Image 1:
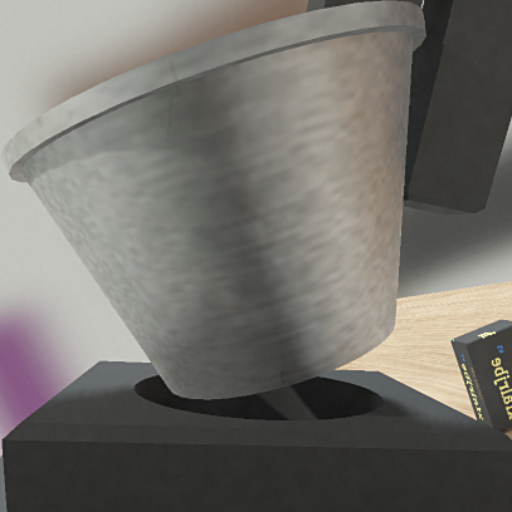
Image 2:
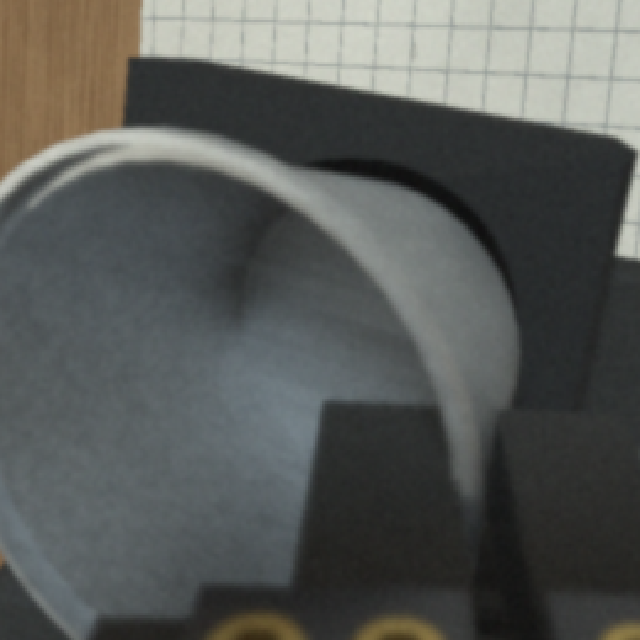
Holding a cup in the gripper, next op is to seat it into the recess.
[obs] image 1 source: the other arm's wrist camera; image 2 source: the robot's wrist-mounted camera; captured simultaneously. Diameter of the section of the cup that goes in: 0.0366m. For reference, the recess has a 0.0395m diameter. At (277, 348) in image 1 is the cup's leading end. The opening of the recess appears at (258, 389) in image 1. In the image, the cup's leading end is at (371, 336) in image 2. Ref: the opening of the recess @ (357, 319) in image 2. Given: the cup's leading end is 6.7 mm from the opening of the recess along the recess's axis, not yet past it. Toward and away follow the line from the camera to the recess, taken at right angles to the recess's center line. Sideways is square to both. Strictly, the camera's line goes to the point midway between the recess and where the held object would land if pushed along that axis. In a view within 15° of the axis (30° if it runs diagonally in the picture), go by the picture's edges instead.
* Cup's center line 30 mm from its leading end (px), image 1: (220, 145)
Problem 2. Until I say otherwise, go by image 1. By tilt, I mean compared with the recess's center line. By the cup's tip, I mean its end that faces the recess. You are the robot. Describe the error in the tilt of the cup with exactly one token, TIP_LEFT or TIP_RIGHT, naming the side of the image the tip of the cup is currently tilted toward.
TIP_RIGHT
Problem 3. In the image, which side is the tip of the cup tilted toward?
Right
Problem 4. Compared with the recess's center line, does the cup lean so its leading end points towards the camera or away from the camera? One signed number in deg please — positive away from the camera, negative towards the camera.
10
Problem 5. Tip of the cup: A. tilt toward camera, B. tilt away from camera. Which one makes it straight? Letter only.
A
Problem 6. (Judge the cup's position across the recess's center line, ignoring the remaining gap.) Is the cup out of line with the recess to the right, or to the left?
right
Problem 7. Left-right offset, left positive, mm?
-3 mm
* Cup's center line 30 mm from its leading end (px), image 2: (216, 431)
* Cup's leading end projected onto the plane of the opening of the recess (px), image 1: (274, 389)
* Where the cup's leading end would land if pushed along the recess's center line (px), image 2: (378, 322)
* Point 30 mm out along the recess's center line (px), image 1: (270, 189)
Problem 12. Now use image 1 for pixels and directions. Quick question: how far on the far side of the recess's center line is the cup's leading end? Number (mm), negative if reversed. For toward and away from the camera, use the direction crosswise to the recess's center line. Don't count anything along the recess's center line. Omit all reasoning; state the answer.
0
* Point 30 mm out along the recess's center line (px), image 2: (313, 396)
